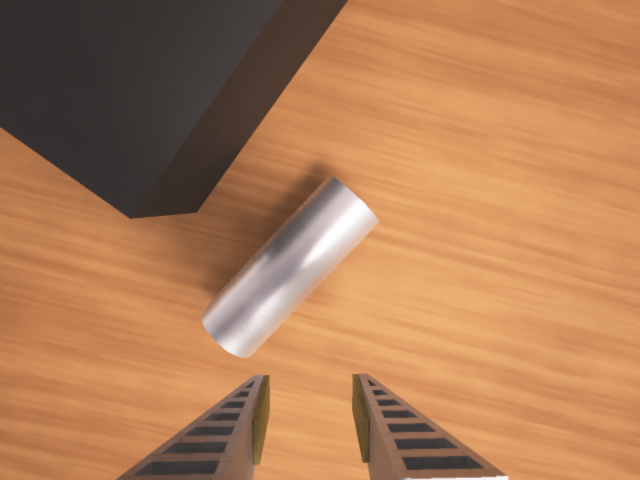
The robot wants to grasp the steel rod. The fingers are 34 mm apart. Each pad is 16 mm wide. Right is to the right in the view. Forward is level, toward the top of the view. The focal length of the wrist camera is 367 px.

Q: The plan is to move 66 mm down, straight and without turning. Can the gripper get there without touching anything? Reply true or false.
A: false

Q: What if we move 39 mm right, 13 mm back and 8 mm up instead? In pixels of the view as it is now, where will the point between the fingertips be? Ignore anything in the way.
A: (410, 432)

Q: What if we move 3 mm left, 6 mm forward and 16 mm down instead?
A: (304, 361)

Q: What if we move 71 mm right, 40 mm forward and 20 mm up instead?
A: (512, 311)

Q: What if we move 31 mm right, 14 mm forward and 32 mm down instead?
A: (372, 333)

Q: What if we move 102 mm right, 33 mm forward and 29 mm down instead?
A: (518, 295)

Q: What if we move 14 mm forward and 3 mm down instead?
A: (311, 357)

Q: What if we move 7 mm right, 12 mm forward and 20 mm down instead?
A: (326, 346)
